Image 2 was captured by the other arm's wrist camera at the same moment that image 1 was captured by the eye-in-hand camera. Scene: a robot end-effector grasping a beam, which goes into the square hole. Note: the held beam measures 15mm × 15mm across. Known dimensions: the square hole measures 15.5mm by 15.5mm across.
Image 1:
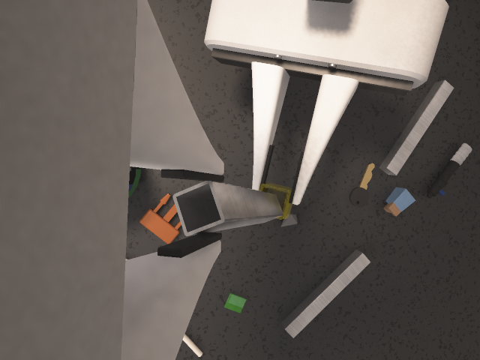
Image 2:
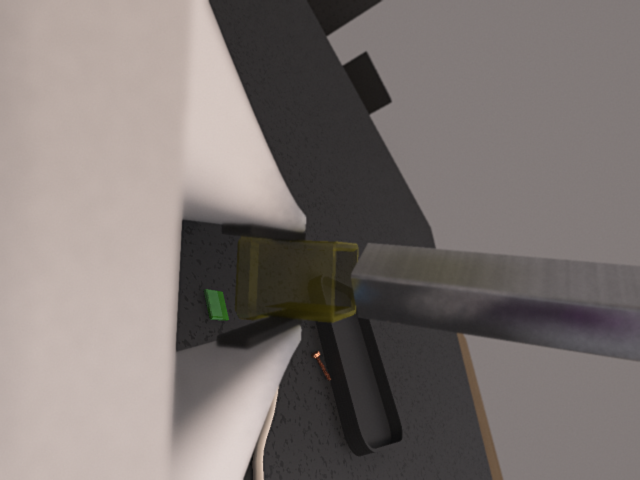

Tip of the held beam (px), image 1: (269, 208)
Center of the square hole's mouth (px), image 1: (271, 201)
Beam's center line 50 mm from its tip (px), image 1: (249, 208)
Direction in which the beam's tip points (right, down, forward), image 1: [0.29, 0.08, 0.95]
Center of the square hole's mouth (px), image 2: (346, 280)
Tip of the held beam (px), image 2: (363, 279)
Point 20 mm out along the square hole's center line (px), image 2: (423, 285)
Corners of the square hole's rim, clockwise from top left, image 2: (337, 250), (356, 251), (354, 307), (335, 313)
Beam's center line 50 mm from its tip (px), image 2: (574, 305)
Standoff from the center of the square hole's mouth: 3.3 mm
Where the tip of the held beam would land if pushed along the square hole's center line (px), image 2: (351, 279)
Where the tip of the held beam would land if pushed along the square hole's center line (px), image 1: (270, 208)
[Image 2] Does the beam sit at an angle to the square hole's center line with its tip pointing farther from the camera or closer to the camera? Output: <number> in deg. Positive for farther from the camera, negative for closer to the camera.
2
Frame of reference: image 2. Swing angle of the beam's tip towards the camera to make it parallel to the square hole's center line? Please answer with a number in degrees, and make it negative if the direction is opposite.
2
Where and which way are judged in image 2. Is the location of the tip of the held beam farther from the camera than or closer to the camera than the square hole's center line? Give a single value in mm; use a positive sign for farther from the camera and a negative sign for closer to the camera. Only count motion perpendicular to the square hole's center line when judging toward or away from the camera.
4.5
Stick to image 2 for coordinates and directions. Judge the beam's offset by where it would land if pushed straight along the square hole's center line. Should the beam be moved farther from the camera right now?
No
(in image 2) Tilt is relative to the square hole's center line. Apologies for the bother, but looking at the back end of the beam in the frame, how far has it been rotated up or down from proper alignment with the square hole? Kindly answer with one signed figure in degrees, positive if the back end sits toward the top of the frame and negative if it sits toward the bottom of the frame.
-3°
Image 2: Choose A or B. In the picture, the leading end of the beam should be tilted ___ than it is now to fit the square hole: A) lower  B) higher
A
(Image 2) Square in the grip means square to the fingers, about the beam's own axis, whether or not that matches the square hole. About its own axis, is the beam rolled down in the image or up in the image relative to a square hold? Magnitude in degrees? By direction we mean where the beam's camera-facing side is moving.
Down, 23 degrees
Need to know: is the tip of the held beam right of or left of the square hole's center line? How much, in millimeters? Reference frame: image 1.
Left, 0.9 mm
